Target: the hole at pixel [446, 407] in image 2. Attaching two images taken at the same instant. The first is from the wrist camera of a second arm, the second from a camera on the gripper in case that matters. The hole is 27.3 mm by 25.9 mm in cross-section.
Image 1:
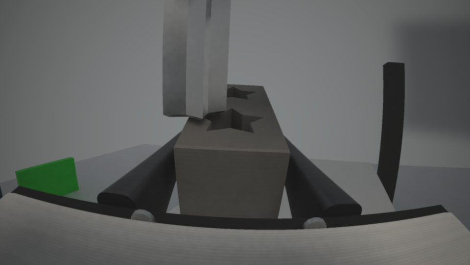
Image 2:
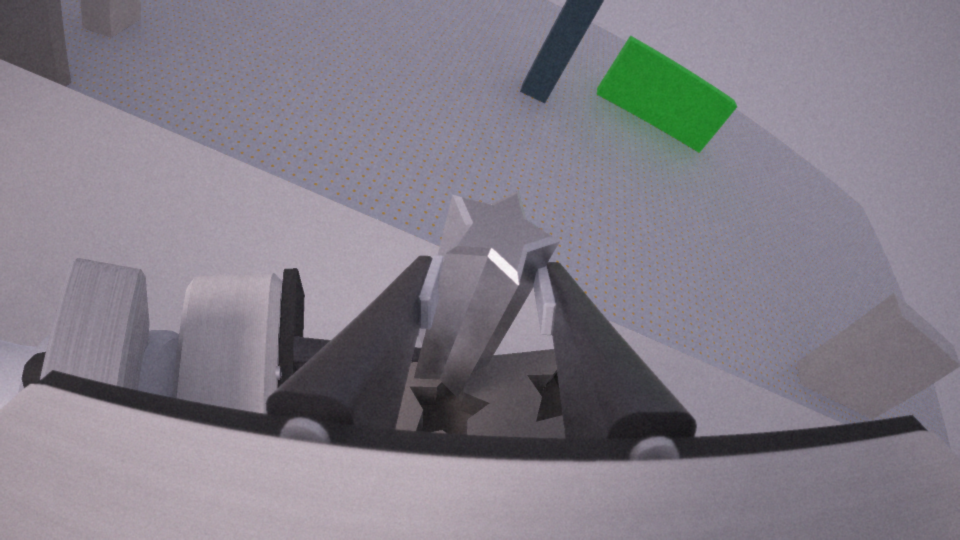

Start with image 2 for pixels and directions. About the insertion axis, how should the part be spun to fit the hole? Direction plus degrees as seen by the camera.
CCW 11°
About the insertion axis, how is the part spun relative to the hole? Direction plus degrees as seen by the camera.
CW 11°
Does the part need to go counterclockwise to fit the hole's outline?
Yes
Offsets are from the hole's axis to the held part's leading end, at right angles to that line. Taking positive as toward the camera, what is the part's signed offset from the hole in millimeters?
-15 mm
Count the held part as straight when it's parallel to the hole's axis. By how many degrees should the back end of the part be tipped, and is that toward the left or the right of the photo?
6°, toward the left.
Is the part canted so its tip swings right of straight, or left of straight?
Left
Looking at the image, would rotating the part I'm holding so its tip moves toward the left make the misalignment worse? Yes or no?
Yes
